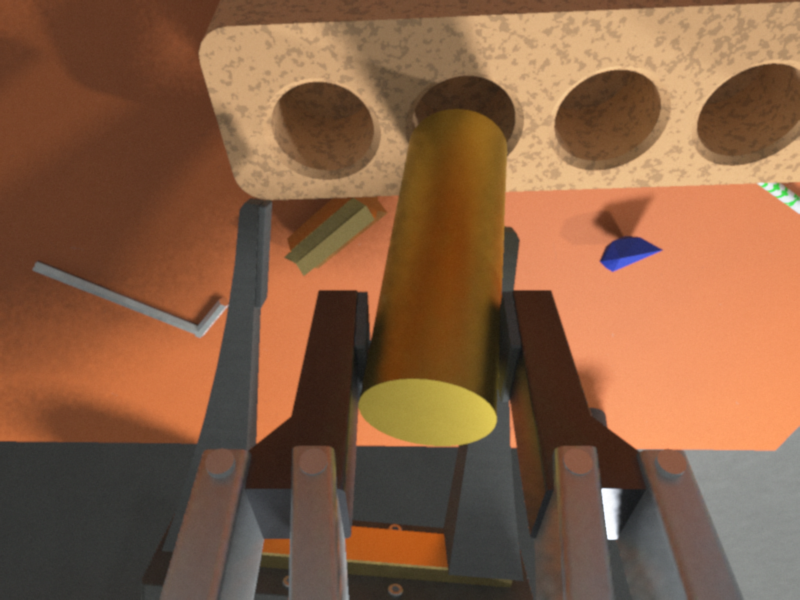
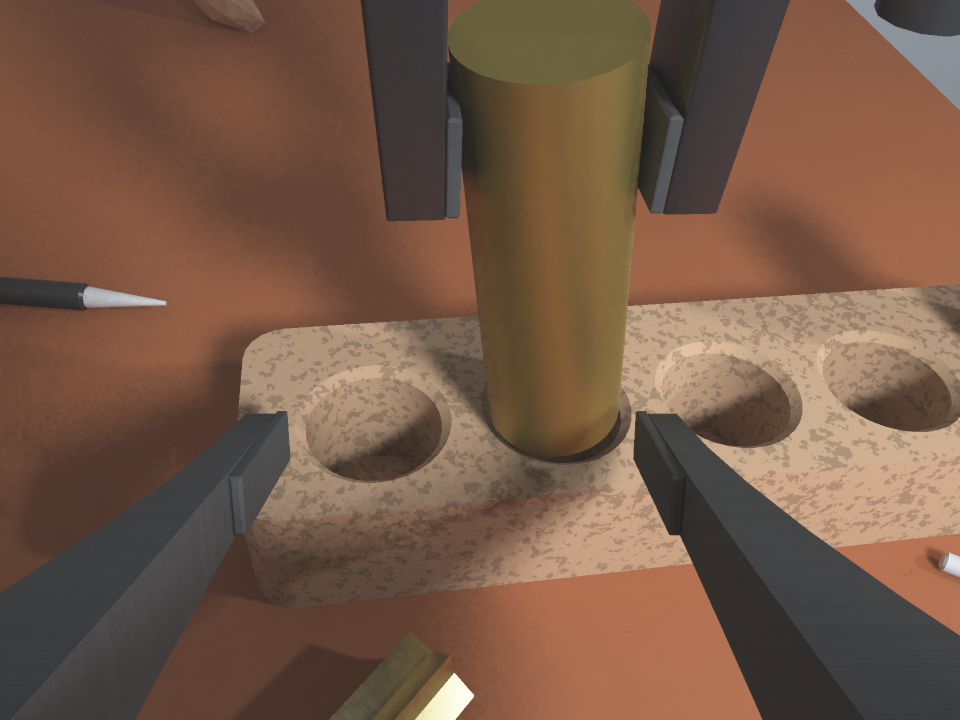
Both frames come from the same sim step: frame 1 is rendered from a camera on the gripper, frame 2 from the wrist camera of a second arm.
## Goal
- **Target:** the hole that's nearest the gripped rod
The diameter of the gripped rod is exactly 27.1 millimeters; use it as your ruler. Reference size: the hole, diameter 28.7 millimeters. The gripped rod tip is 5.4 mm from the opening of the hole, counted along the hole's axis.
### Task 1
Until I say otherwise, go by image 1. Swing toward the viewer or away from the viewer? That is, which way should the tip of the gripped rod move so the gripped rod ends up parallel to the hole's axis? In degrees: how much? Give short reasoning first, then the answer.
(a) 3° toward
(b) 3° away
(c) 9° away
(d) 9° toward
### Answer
Tip at (457, 151)
50 mm back along its center line: (441, 292)
If it were straight, that would be at (470, 284)
The difference has a component of 6.6 px away from the viewer
At about 3.01 px/mm, that's 6.6 / 3.01 = 2.2 mm
Its tail end leans asin(2.2 / 50) = 3° that way, so its tip points toward the viewer
=> b
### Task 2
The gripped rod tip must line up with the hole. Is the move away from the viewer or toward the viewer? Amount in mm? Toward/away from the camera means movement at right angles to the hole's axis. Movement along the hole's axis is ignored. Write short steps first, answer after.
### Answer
Image 1: tip at (457, 151), hole at (464, 127)
Image 2: tip at (553, 402), hole at (556, 405)
Let g be the gap along the axis, d the offset away from image 1's camera, and s the offset to the right in image 1
s ≈ -2.6 mm
In image 1 it looks 6.0 mm out along the axis: 0.55 g + 0.83 d + 0.01 s = 6.0
In image 2 it looks 0.5 mm out along the axis: 0.68 g - 0.66 d + 0.32 s = 0.5
Solving: g = 5.5 mm, d = 3.6 mm
=> toward, 3.6 mm
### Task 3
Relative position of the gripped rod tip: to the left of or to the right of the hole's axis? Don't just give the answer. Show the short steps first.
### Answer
Tip at (457, 151), hole at (464, 127)
Gap along the axis ≈ 5.4 mm
Pushed straight in, it lands at (456, 139)
Its miss has a component of 9.3 px to the left
Scale that way ≈ 3.62 px/mm
Offset = 9.3 / 3.62 = 2.6 mm
=> left
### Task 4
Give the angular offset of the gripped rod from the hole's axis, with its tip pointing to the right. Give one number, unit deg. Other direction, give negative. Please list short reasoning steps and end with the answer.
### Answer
Tip at (457, 151)
50 mm back along its center line: (441, 292)
If it were straight, that would be at (470, 284)
The difference has a component of 30.9 px to the left
At about 4.47 px/mm, that's 30.9 / 4.47 = 6.9 mm
Its tail end leans asin(6.9 / 50) = 8° that way, so its tip points to the right
=> 8
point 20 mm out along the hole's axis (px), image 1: (469, 171)
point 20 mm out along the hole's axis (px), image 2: (567, 338)
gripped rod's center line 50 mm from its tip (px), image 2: (550, 213)
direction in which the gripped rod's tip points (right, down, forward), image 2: [0.08, 0.65, 0.75]
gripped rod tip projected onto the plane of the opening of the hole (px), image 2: (550, 419)
